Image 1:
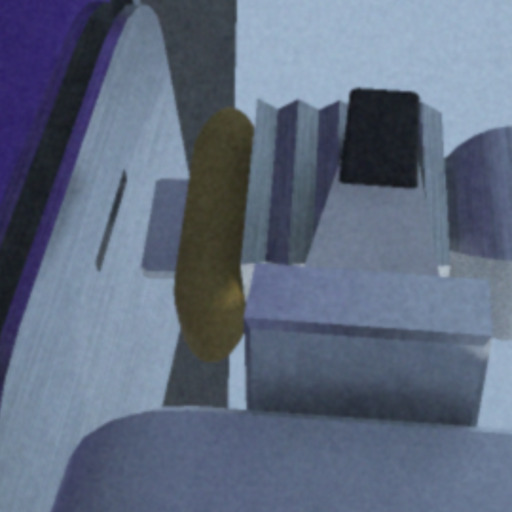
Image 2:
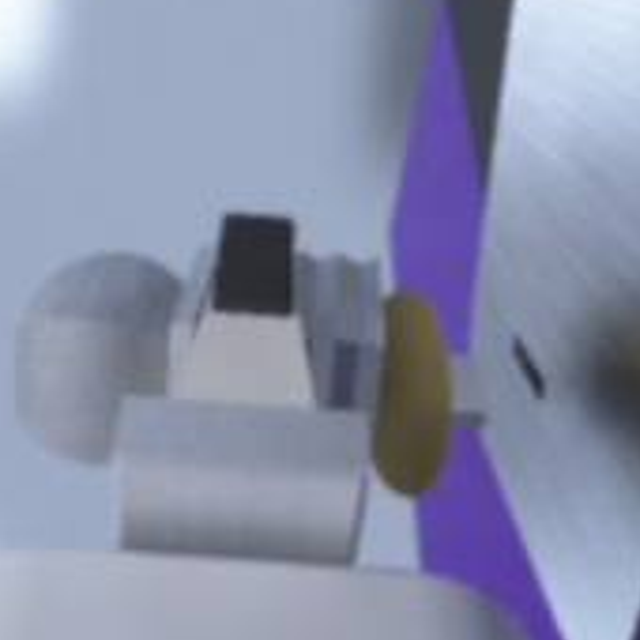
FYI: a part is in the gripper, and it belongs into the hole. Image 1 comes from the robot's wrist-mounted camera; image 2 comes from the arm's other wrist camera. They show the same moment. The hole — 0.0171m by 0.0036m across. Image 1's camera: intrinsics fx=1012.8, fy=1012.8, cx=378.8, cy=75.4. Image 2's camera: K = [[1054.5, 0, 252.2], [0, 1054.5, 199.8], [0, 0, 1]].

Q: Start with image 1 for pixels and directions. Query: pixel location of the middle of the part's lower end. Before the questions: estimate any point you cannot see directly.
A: [150, 226]

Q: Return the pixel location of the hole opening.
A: [112, 219]

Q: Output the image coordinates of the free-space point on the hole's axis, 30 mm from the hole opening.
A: [304, 239]

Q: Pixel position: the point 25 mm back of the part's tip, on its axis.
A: [316, 229]

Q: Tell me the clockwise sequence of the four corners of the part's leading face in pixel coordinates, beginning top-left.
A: [156, 179], [158, 189], [143, 277], [140, 267]

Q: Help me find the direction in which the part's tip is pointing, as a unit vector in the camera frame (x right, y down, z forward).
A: [-1.00, -0.02, -0.03]

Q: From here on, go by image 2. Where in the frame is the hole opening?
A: [528, 366]

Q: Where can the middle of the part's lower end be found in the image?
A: [481, 391]

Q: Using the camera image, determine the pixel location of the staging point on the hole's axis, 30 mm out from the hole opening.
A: [322, 354]

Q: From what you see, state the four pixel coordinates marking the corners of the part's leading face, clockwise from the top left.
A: [476, 357], [488, 411], [486, 428], [474, 373]

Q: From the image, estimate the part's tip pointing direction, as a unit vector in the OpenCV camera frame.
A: [0.99, 0.09, -0.07]

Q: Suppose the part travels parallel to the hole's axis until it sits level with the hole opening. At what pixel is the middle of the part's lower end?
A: [529, 394]

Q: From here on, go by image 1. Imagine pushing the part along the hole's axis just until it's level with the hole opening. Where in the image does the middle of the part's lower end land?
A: [104, 222]

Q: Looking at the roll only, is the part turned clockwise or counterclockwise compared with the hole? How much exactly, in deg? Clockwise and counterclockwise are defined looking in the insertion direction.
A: 2° clockwise

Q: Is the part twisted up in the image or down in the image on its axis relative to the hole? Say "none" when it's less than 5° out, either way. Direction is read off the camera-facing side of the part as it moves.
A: none

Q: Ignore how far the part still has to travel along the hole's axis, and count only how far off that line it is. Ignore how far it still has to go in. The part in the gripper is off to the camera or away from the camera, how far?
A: To the camera, 4.0 mm.

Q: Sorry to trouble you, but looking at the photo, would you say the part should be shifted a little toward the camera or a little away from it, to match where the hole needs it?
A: away

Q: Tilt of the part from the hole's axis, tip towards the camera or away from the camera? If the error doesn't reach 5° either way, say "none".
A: none

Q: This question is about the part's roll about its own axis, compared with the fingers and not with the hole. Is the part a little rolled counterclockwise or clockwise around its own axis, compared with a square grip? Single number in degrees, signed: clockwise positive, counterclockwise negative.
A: -14

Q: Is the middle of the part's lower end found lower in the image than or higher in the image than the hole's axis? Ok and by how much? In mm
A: 0.5 mm lower

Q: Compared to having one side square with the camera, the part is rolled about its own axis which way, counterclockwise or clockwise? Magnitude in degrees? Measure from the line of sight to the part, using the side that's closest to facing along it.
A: 33° clockwise

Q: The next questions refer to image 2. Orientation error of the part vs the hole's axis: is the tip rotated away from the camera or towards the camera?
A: Towards

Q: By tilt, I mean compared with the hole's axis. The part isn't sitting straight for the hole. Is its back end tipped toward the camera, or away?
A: Away
